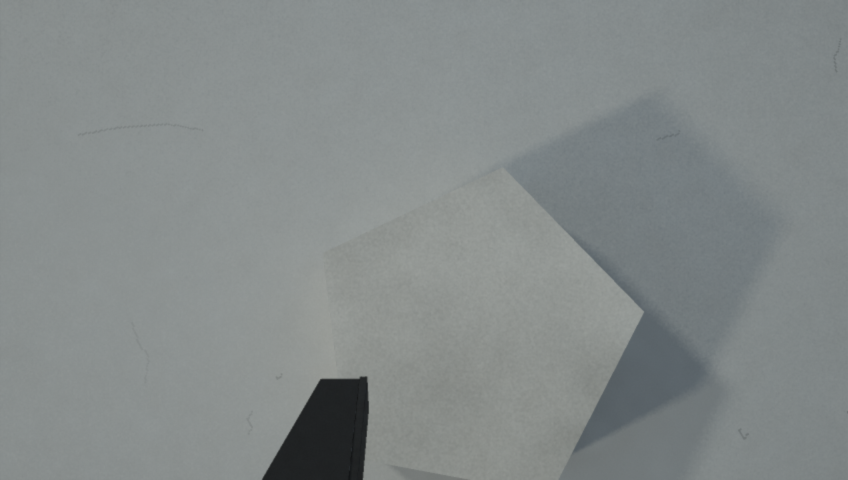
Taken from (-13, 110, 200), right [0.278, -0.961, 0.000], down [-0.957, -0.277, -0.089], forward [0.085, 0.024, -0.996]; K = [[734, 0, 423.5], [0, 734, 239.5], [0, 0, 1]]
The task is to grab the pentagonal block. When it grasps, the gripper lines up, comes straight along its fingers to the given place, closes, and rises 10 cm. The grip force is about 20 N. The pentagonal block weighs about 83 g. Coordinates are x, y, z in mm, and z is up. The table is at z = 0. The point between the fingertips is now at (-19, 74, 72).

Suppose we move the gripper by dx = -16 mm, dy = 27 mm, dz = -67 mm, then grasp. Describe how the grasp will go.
It's held firmly, and lifts cleanly.
